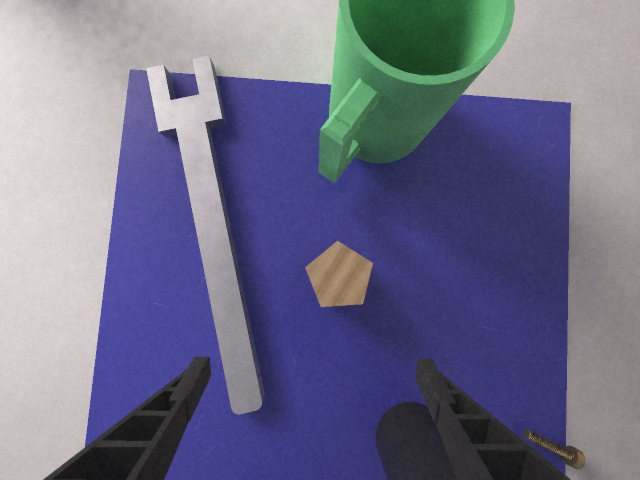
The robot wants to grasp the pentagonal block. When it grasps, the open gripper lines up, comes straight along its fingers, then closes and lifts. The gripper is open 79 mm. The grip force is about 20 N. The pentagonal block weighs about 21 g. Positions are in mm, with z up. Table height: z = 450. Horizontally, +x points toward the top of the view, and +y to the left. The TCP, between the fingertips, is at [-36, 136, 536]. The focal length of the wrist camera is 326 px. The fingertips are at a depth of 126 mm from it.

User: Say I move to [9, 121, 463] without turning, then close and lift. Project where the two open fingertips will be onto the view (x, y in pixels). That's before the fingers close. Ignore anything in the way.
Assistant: [275, 255] and [403, 257]

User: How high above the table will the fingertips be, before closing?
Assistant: 13 mm

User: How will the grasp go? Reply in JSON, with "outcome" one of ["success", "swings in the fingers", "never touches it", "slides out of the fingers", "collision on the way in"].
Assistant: {"outcome": "success"}

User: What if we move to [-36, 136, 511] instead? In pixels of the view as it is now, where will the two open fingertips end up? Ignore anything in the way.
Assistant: [229, 349] and [400, 351]

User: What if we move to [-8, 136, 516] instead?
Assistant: [226, 289] and [400, 291]

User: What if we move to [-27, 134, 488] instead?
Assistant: [244, 321] and [392, 323]

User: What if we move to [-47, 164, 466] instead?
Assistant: [201, 349] and [333, 351]

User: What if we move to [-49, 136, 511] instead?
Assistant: [227, 378] and [399, 380]

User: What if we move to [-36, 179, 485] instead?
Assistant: [161, 336] and [308, 338]

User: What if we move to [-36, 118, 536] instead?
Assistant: [259, 367] and [463, 369]

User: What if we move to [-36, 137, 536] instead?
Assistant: [209, 367] and [415, 370]
